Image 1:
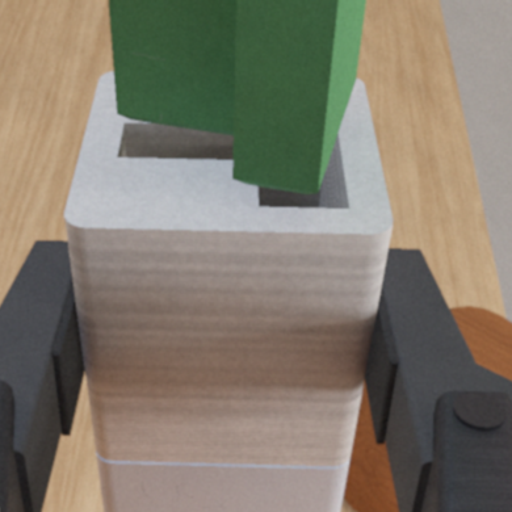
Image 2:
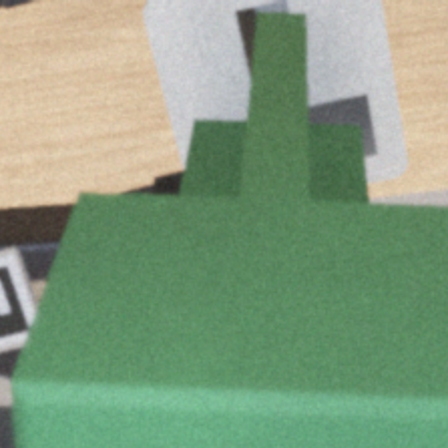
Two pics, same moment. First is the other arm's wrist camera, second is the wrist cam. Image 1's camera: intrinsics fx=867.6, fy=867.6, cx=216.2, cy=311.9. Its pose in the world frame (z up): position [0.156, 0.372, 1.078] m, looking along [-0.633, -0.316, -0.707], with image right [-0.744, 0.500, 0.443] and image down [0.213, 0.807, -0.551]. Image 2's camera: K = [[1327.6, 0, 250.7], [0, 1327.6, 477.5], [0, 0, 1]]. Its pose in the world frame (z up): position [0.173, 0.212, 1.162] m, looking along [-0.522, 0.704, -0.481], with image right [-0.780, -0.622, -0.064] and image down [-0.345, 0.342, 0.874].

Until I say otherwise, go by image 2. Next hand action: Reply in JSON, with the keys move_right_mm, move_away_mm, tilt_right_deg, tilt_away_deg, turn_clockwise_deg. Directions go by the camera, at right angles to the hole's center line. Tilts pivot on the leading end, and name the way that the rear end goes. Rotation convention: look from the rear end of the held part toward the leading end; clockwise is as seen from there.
{"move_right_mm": 0.1, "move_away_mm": 0.0, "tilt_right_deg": 0, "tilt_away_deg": 0, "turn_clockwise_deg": -14}
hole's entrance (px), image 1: [230, 142]
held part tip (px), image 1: [230, 124]
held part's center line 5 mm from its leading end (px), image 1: [231, 83]
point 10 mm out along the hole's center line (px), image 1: [232, 59]
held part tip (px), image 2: [278, 96]
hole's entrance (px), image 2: [279, 91]
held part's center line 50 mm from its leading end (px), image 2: [272, 238]
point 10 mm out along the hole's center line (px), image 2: [278, 113]
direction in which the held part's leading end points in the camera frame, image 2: [0.03, -0.56, 0.83]
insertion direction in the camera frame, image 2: [0.03, -0.56, 0.83]
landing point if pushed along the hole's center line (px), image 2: [278, 91]
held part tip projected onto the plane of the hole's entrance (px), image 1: [229, 142]
